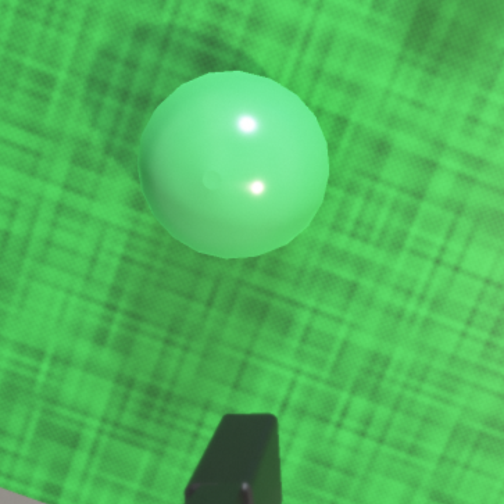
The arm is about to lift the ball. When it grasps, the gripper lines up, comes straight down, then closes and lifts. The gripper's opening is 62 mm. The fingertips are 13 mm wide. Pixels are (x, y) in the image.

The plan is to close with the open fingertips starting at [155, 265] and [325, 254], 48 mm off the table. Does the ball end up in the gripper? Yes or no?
No
